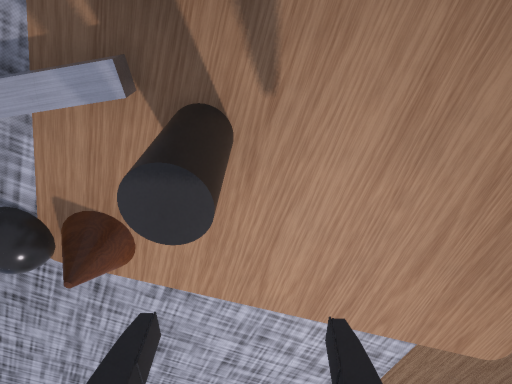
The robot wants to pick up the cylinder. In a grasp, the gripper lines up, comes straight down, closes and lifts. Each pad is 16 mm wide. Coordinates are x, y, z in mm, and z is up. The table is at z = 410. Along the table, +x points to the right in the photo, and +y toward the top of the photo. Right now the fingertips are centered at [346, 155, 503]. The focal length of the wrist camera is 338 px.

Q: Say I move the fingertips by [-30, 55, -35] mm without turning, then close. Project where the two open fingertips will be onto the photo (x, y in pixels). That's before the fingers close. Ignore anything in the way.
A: [97, 173] and [260, 175]

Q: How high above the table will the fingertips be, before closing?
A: 58 mm

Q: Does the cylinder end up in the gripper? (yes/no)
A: yes

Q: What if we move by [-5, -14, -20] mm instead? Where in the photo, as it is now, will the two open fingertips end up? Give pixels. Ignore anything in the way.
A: [163, 308] and [307, 312]

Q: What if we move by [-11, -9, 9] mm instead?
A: [130, 354] and [302, 360]

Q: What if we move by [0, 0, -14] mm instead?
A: [167, 297] and [322, 302]

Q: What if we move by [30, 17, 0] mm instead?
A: [224, 297] and [405, 302]

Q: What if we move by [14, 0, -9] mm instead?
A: [194, 307] and [354, 312]

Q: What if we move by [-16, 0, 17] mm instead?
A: [107, 357] and [292, 363]

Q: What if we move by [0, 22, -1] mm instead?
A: [152, 285] and [332, 289]
